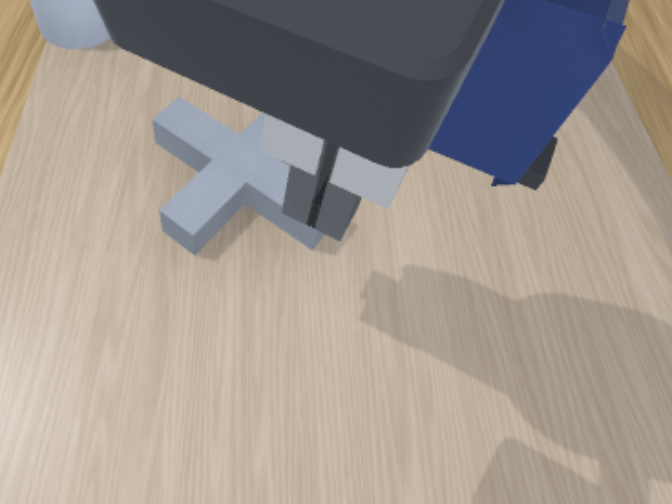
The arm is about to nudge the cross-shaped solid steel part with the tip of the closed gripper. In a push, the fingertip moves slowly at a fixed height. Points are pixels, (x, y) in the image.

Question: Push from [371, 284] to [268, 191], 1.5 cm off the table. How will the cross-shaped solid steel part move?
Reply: It slides along with almost no turn.
